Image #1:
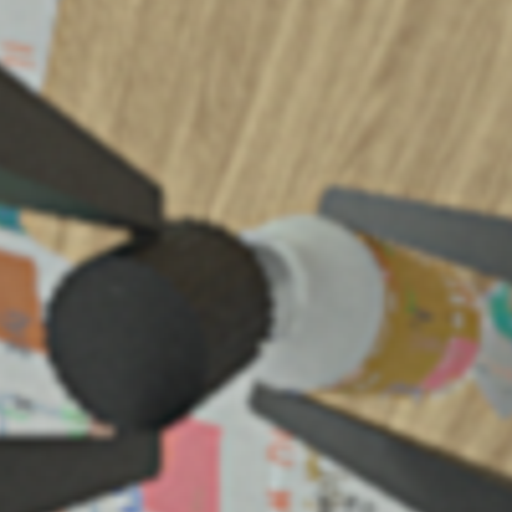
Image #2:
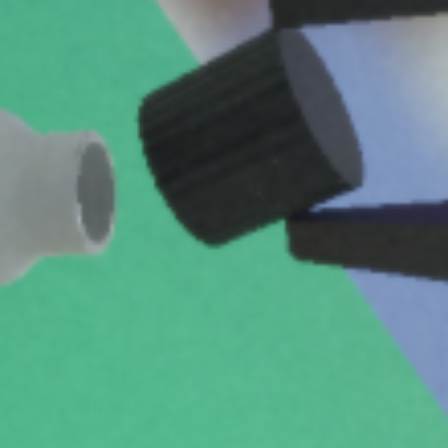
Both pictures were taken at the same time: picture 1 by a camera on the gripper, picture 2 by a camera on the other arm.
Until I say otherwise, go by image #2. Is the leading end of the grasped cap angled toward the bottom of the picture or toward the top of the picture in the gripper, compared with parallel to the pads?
Down
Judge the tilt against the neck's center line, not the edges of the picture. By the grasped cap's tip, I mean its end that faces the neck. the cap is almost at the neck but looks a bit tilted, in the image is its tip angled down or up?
its tip is angled down.
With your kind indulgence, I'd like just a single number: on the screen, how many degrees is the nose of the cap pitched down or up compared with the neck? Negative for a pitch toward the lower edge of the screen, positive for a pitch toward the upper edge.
-21°
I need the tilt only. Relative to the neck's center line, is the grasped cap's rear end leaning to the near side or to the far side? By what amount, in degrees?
7° to the near side
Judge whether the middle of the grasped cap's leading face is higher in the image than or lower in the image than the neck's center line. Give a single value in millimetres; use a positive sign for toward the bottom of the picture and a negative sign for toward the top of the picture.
-3.3
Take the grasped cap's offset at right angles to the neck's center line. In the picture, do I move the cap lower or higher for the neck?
Move it lower in the picture.
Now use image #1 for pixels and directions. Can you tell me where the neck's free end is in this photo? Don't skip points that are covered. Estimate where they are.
(247, 291)
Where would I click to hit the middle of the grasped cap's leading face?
(196, 300)
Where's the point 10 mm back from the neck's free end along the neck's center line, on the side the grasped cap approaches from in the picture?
(221, 285)
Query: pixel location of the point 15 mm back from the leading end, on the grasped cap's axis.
(154, 327)
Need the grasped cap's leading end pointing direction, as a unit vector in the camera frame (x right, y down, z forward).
[0.43, -0.36, 0.83]
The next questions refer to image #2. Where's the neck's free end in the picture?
(96, 192)
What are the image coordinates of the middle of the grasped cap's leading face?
(184, 169)
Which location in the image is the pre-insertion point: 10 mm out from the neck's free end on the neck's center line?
(151, 190)
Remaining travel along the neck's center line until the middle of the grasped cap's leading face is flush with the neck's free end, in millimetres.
15.9 mm
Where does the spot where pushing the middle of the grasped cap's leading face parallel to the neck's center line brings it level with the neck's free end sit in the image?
(97, 174)
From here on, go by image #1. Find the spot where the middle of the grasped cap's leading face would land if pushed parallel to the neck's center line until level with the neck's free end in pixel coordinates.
(240, 308)
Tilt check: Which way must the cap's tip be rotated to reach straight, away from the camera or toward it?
The tip must be rotated 6° toward the camera.
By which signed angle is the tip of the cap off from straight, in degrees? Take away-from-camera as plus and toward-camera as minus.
+6°
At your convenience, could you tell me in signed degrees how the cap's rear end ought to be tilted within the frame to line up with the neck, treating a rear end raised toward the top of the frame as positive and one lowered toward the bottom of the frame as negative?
+22°
